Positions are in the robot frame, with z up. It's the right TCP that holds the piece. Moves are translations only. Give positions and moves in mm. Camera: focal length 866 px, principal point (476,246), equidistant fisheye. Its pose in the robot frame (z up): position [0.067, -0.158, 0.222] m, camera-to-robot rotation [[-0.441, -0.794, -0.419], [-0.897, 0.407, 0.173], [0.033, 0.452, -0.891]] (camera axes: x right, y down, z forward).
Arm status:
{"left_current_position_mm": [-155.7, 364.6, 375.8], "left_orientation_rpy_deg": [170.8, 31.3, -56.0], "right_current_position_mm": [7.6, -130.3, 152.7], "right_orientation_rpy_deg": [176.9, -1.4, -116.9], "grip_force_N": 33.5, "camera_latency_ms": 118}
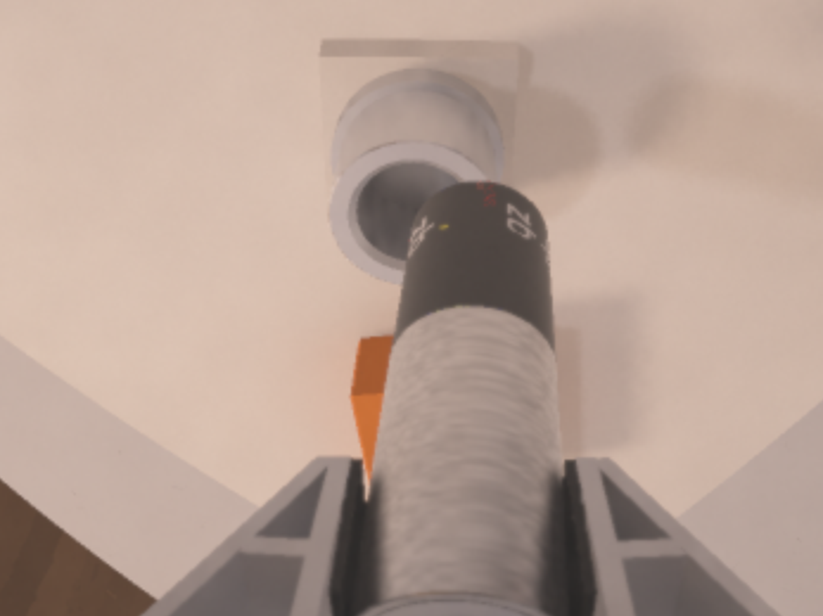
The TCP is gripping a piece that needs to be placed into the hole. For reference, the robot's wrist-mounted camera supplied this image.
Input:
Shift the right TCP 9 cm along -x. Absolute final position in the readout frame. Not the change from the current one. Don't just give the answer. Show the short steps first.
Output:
Now at [7.6, -130.3, 152.7]
Move by [-90.0, 0.0, 0.0]
x: 7.6 - 90.0 = -82.4
y: -130.3 + 0.0 = -130.3
z: 152.7 + 0.0 = 152.7
Answer: [-82.4, -130.3, 152.7]
